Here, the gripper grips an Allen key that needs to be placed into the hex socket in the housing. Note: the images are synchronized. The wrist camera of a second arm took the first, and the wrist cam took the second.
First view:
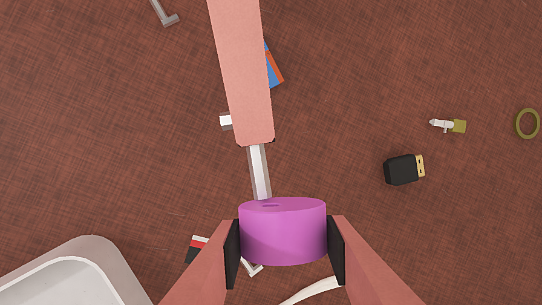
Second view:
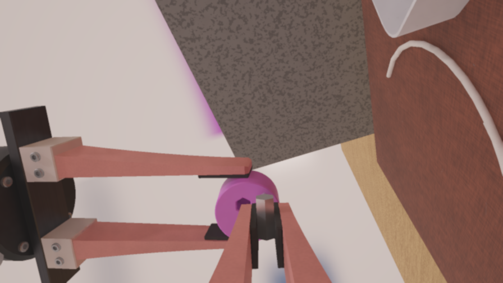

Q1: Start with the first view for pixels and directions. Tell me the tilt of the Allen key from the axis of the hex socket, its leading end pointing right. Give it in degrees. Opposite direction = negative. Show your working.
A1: Leading end at (263, 199)
10 mm back along its center line: (259, 171)
If it were straight, that would be at (262, 171)
The difference has a component of 3.1 px left
At about 2.76 px/mm, that's 3.1 / 2.76 = 1.1 mm
Its back end leans asin(1.1 / 10) = 6° that way, so its leading end points right
Answer: 6

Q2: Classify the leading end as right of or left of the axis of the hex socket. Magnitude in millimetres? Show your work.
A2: Leading end at (263, 199), hex socket at (270, 204)
Gap along the axis ≈ 0.5 mm
Pushed straight in, it lands at (263, 200)
Its miss has a component of 6.6 px left
Scale that way ≈ 2.87 px/mm
Offset = 6.6 / 2.87 = 2.3 mm
Answer: left, 2.3 mm

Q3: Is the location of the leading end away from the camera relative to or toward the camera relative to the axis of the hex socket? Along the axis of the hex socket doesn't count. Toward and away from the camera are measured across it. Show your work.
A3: The first view: leading end at (263, 199), hex socket at (270, 204)
The second view: leading end at (264, 199), hex socket at (243, 205)
Let g be the gap along the axis, d the offset away from the first view's camera, and s the offset to the right in the first view
s ≈ -2.3 mm
In the first view it looks 2.1 mm out along the axis: 0.99 g + 0.17 d = 2.1
In the second view it looks 8.9 mm across the axis (right is positive): 0.98 d + 0.2 s = 8.9
Solving: g = 0.5 mm, d = 9.6 mm
Answer: away

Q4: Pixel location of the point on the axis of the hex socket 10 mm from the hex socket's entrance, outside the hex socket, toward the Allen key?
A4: (268, 174)

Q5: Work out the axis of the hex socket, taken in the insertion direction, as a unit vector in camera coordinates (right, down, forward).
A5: [0.05, 1.00, 0.02]

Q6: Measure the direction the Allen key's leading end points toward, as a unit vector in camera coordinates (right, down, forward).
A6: [0.16, 0.99, 0.02]

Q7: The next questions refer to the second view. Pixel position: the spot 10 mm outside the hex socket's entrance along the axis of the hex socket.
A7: (242, 216)

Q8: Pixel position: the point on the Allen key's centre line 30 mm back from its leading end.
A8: (266, 227)

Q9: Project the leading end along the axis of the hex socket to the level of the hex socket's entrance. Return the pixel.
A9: (264, 198)
